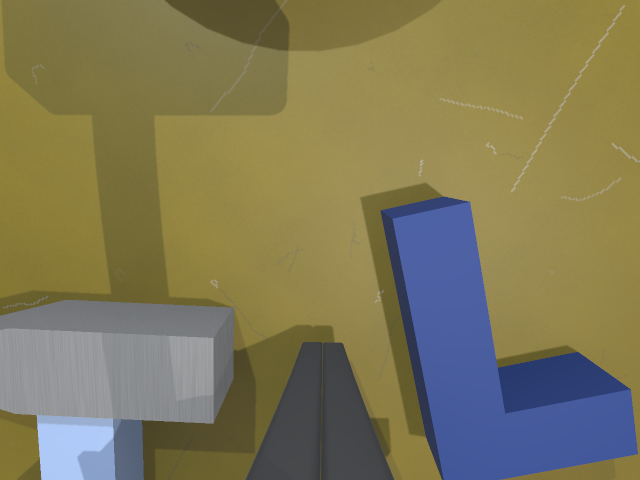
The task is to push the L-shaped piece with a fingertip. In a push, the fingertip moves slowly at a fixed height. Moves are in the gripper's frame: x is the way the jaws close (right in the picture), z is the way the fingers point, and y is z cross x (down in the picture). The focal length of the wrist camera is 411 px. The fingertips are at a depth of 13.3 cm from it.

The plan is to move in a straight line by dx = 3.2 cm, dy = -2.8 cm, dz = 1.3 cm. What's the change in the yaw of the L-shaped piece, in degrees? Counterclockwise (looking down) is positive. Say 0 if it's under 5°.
-24
